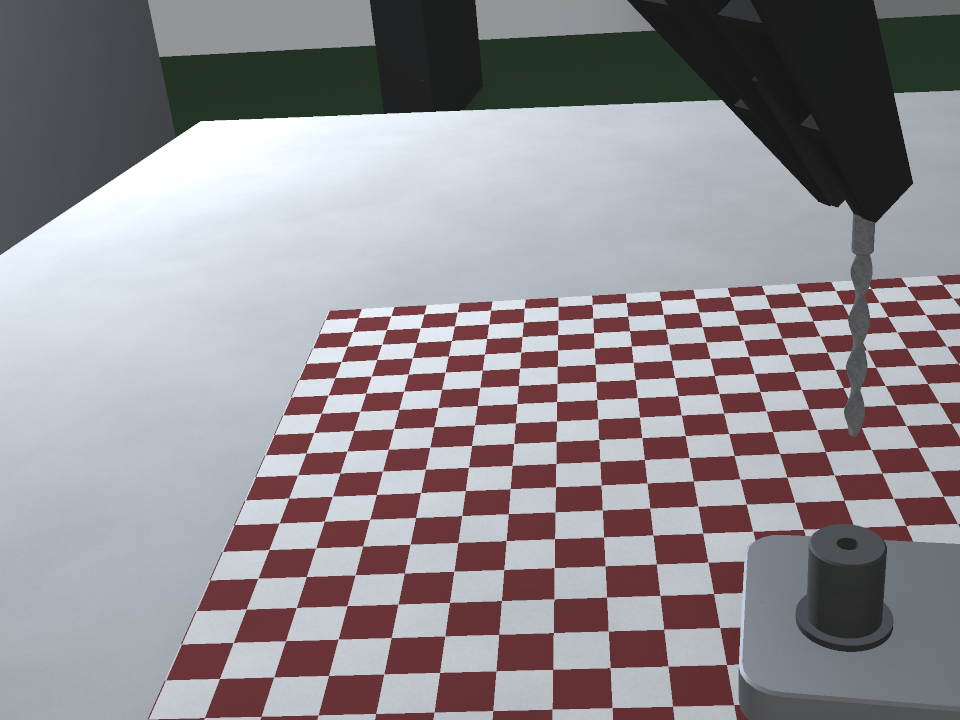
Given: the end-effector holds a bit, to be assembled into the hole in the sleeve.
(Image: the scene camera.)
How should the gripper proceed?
It's lined up and straight, so guide it straight in.
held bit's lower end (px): [853, 432]
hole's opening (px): [847, 543]
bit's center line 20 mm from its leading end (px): [858, 329]
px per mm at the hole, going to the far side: 3.1
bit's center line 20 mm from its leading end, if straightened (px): [858, 329]
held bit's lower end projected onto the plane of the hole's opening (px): [847, 543]
